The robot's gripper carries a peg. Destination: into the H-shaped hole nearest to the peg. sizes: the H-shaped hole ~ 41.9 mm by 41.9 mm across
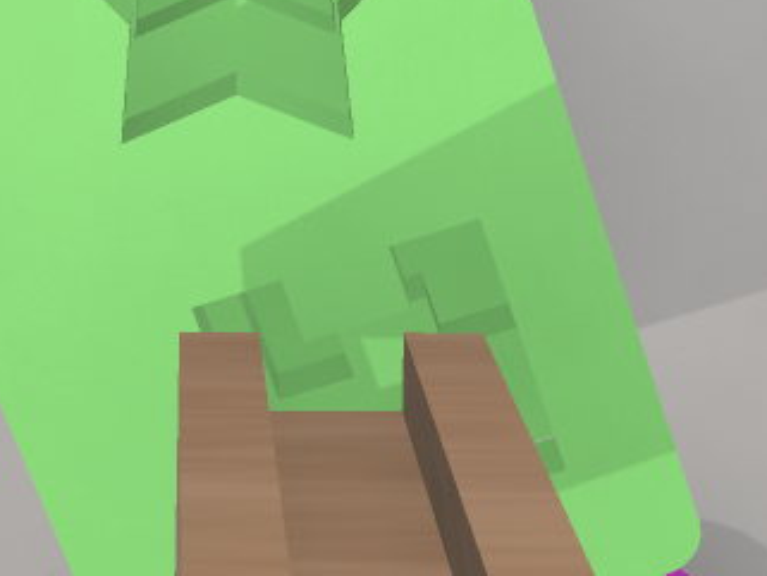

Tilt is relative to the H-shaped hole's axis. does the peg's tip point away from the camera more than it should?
yes
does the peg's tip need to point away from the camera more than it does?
no
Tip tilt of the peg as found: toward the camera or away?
As found, the tip is tilted 10.5° away from the camera.
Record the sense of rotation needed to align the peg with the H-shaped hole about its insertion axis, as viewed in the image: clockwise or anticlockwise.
anticlockwise
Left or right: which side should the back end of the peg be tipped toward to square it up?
Left
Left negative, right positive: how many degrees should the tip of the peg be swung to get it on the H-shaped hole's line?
3.1°
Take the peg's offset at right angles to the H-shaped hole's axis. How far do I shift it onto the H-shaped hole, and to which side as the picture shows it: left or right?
8.6 mm to the right
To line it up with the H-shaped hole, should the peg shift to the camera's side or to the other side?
the other side
